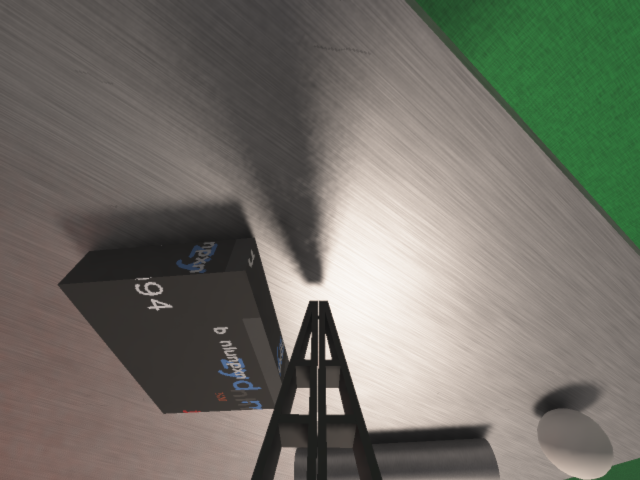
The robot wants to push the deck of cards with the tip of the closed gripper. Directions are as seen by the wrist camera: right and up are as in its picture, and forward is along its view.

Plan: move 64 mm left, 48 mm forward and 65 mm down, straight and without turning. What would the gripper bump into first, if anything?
The deck of cards

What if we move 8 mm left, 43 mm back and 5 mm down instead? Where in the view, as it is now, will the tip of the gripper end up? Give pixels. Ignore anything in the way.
[290, 358]

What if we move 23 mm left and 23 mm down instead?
[265, 363]
